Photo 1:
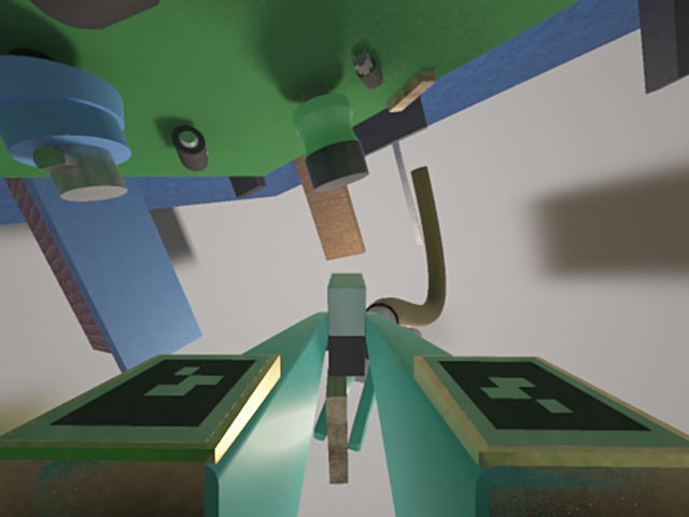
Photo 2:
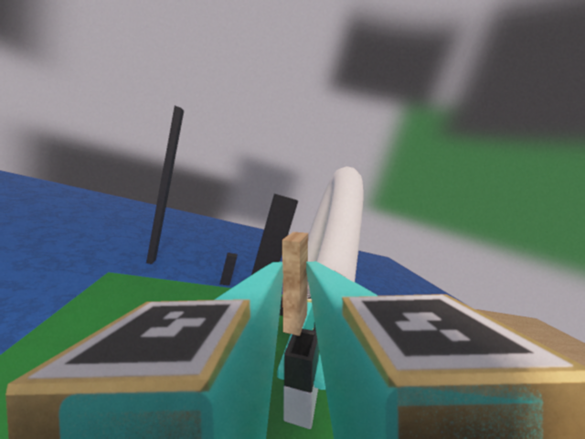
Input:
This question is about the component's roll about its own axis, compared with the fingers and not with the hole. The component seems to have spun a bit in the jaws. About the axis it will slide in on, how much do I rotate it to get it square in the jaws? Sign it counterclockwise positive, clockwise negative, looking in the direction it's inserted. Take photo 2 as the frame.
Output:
17°
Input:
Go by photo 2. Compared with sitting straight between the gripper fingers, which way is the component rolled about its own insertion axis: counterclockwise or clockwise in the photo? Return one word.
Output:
clockwise
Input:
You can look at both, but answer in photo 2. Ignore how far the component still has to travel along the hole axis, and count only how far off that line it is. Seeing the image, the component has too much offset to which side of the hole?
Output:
The left
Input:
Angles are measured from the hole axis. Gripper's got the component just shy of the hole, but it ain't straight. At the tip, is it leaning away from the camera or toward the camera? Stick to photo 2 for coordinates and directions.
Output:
Away
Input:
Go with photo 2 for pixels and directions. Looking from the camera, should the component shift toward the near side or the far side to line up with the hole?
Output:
Near side
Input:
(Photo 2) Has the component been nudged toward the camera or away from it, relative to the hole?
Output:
Away from it
